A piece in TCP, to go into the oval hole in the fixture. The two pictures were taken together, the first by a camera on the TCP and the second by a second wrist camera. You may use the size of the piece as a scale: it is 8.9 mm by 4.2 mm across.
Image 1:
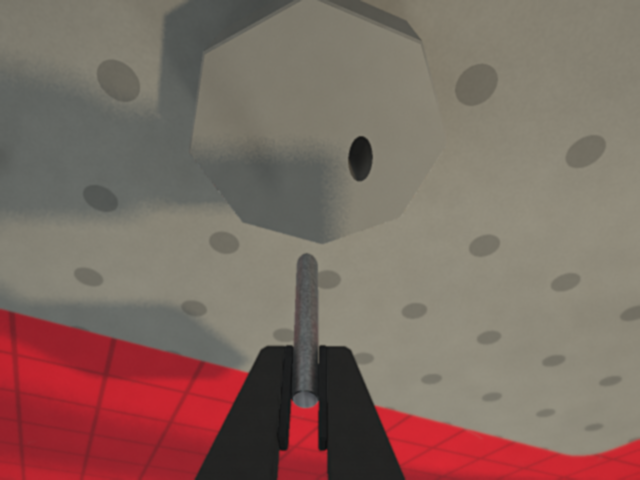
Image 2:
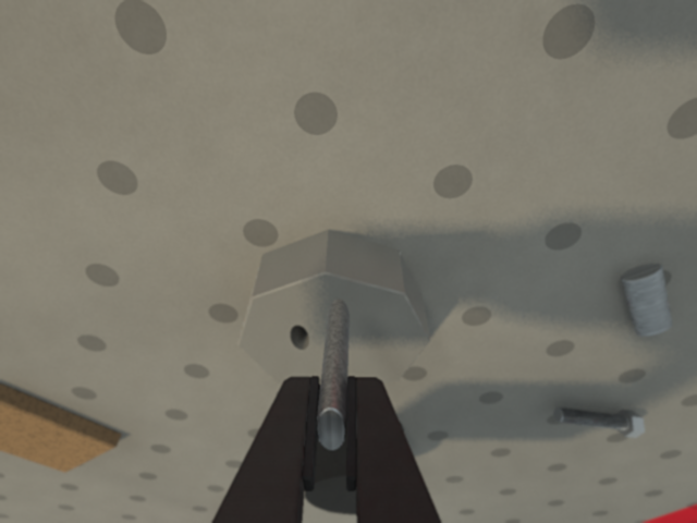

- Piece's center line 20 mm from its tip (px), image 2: [333, 402]
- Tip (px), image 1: [307, 266]

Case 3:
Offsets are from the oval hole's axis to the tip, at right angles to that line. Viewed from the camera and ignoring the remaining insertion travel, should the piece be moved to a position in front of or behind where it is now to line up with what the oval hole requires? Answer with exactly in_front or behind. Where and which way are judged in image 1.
in_front

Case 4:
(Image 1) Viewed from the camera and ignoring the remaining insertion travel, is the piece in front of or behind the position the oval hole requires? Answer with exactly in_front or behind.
behind
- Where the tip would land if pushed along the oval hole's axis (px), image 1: [308, 235]

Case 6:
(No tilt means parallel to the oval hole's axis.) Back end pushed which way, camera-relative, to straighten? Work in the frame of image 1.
Toward the camera.

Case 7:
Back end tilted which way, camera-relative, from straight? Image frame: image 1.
Away from the camera.

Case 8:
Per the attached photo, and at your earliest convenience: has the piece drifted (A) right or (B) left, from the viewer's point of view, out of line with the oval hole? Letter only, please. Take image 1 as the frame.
B
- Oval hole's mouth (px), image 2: [299, 337]
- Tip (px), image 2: [338, 317]
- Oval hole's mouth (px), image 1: [360, 159]
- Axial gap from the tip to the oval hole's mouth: 9.2 mm

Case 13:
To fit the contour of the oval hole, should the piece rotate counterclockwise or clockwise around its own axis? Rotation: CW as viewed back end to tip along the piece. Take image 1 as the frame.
Counterclockwise

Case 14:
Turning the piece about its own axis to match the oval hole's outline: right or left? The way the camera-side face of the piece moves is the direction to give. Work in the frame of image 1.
Left
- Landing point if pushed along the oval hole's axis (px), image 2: [339, 283]
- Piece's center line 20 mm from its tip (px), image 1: [305, 369]
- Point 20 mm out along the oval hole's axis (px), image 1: [370, 230]

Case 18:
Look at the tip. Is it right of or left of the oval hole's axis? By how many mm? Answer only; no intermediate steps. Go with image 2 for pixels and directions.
Right, 7.8 mm

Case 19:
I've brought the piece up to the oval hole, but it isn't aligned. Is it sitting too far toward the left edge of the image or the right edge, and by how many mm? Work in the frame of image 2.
The right edge, 7.8 mm

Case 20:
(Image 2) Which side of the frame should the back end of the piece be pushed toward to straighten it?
Right
